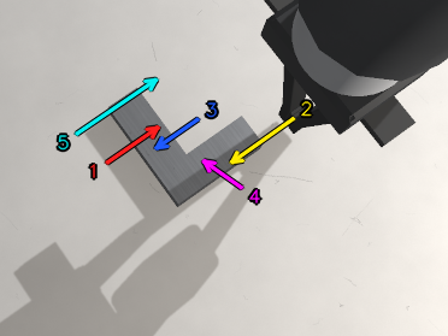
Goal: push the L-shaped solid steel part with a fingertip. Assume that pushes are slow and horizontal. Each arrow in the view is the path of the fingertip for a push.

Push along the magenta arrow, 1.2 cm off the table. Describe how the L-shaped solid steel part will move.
It slides along with almost no turn.

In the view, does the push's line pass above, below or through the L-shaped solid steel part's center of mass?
Through it

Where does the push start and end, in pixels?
From [241, 187] to [204, 161]
